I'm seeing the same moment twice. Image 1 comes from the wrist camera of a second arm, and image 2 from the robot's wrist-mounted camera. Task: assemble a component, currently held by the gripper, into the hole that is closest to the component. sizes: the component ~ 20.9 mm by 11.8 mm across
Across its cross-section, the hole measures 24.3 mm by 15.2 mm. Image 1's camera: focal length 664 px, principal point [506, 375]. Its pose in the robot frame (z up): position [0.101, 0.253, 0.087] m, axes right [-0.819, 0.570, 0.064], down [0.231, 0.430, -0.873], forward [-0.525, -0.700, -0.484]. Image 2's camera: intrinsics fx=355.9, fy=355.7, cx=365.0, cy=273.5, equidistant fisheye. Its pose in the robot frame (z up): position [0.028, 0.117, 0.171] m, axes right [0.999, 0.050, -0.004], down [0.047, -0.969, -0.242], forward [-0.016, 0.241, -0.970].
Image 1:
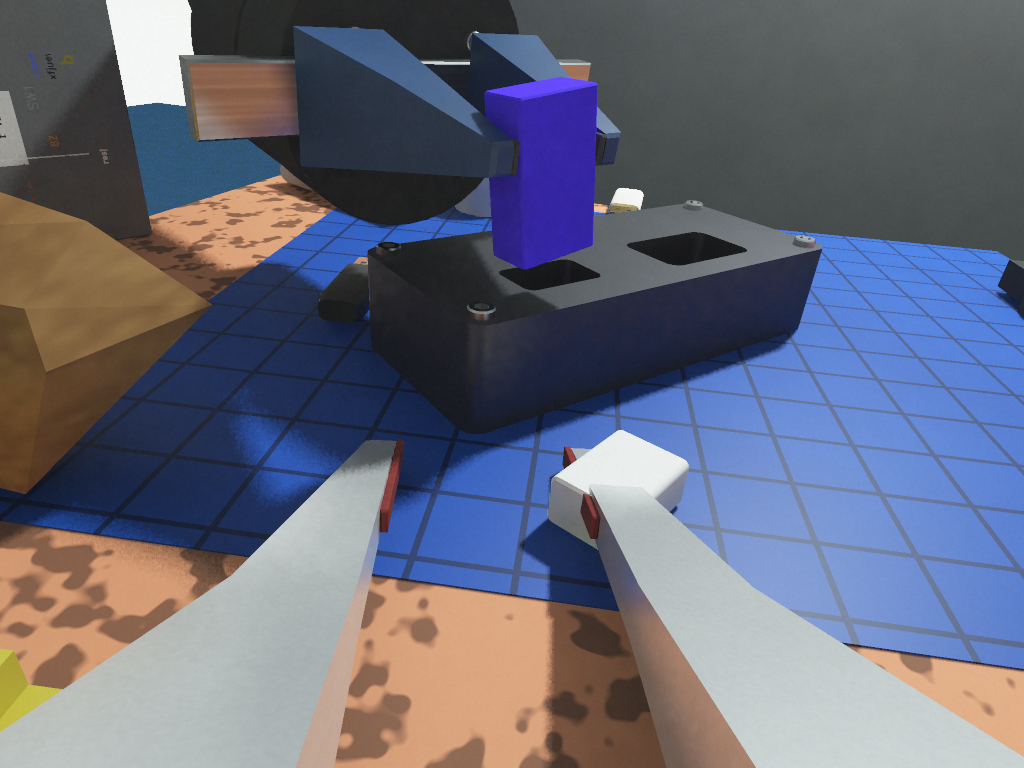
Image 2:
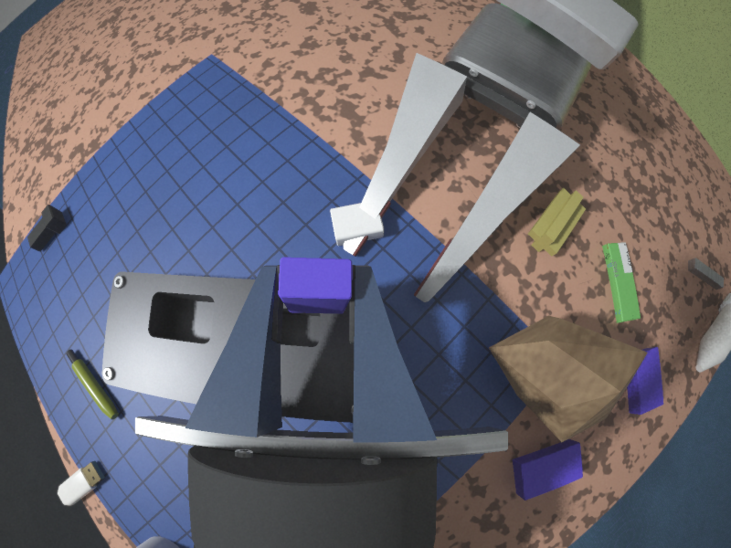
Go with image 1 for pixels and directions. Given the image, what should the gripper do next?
Swing the component's tail end 6 degrees right and 5 degrees to the far side, pivoting on its tip. Roll it 3 degrees clockwise, as seen from its tail end. Move the component 2 mm right and 16 mm to the far side. Then push it straight in.
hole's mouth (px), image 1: [550, 273]
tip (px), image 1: [543, 250]
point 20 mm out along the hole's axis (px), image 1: [558, 195]
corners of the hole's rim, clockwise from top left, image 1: [494, 271], [567, 258], [604, 276], [529, 291]
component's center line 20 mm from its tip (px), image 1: [542, 162]
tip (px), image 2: [316, 298]
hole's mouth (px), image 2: [290, 326]
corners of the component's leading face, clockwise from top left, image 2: [289, 282], [344, 283], [343, 314], [288, 312]
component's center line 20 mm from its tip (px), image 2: [316, 287]
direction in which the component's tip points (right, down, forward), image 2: [-0.12, 0.23, 0.96]
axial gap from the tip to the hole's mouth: 11 mm
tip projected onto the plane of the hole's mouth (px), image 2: [320, 302]
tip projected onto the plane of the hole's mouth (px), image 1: [539, 296]
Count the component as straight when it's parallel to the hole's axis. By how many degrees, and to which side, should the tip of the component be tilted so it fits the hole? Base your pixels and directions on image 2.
7° to the right
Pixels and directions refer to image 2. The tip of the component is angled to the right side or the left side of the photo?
It is angled to the left side.
